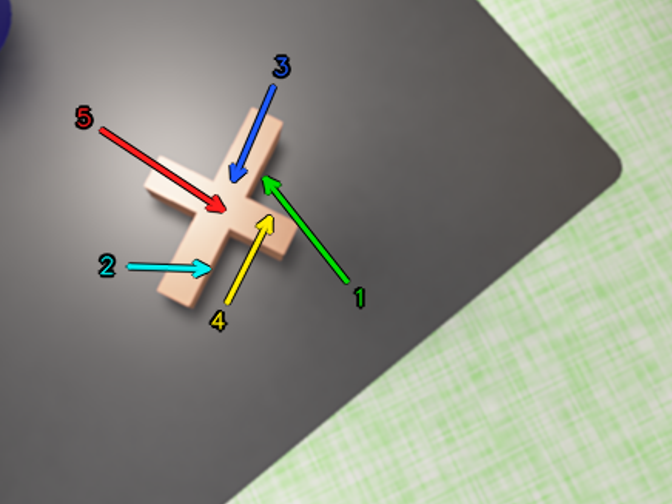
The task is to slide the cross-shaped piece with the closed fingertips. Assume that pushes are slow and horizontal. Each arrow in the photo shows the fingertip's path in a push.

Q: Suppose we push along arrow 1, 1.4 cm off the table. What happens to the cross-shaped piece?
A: It slides, and turns counterclockwise by about 30° (seen from above).
